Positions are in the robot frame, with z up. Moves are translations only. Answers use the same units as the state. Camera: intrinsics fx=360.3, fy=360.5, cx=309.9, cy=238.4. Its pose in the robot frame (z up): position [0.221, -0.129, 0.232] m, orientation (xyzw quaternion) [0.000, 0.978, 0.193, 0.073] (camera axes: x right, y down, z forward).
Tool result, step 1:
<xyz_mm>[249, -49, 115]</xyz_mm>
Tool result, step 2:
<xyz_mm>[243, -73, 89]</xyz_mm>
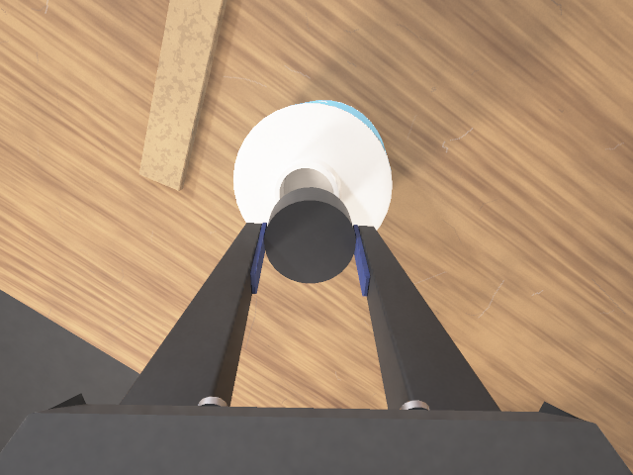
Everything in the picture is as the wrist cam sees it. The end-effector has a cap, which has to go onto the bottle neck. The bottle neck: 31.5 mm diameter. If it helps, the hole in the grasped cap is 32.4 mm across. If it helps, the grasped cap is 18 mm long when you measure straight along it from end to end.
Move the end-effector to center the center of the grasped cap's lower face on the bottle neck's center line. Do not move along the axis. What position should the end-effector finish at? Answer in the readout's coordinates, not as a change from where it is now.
[246, -84, 89]
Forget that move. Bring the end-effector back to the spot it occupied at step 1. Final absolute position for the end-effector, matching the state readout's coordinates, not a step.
[249, -49, 115]
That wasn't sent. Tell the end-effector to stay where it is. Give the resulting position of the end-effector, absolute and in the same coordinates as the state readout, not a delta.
[243, -73, 89]
